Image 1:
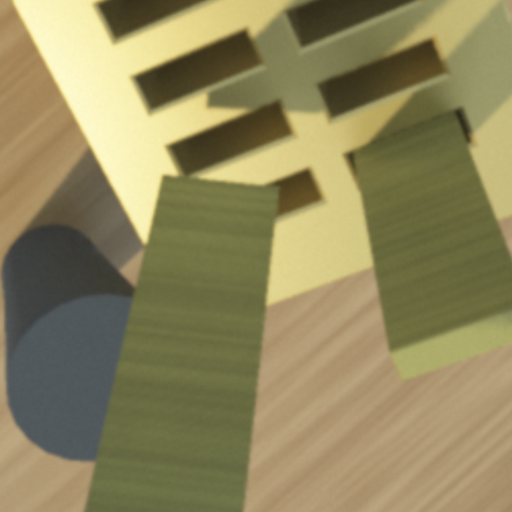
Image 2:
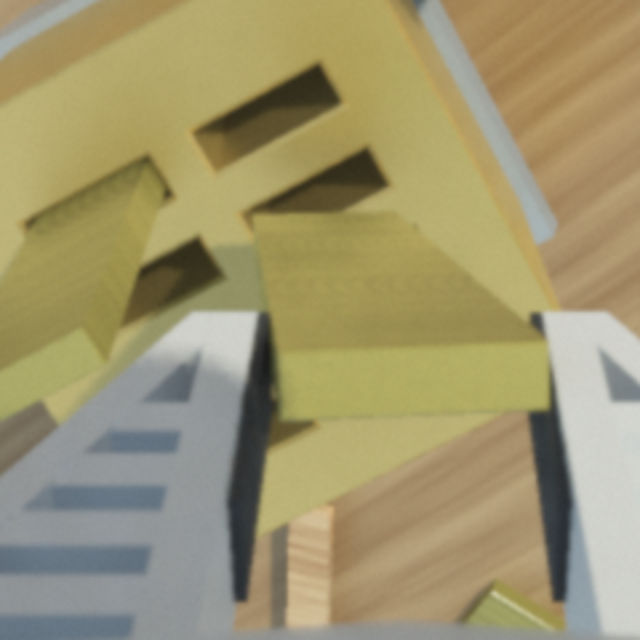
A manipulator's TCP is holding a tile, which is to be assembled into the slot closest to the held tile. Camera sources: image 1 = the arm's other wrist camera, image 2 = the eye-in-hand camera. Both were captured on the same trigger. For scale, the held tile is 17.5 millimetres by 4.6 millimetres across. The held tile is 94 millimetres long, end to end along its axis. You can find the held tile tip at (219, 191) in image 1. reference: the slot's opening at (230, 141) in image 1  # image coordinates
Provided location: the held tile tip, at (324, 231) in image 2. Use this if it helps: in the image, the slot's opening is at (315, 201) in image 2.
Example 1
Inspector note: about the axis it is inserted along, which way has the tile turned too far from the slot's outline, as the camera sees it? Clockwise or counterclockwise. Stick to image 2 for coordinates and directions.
clockwise

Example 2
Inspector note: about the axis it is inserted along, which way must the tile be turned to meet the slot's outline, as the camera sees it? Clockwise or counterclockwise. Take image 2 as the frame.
counterclockwise

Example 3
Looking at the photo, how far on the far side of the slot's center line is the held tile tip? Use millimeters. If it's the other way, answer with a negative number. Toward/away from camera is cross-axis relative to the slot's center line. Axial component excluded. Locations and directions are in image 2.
-1.3

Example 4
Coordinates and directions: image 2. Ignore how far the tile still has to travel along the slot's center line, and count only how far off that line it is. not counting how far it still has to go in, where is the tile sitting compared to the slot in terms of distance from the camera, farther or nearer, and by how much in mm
nearer, 1.3 mm

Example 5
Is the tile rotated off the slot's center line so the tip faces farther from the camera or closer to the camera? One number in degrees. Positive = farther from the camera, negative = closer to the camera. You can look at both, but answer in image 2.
+13

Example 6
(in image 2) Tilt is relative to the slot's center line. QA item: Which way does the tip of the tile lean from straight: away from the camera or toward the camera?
The tip leans 13° away from the camera.

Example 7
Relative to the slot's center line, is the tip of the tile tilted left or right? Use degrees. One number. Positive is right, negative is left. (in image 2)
-3

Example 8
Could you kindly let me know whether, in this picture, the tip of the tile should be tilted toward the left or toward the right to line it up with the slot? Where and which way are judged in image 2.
The tip should be tilted toward the right.
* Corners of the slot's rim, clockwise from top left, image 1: (168, 146), (278, 102), (293, 135), (184, 179)
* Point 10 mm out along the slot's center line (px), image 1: (229, 167)
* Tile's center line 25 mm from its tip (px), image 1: (200, 306)
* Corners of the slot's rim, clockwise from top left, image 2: (240, 215), (367, 147), (390, 187), (264, 254)
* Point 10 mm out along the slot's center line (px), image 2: (314, 225)
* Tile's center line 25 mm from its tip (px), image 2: (339, 255)
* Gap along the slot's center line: 16.0 mm
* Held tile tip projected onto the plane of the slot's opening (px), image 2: (325, 192)
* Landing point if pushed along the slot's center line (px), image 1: (221, 147)

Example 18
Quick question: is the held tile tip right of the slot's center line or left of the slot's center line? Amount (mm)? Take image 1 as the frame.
1.4 mm left

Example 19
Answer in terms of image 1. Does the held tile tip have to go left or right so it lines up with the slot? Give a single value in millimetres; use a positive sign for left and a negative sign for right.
-1.4
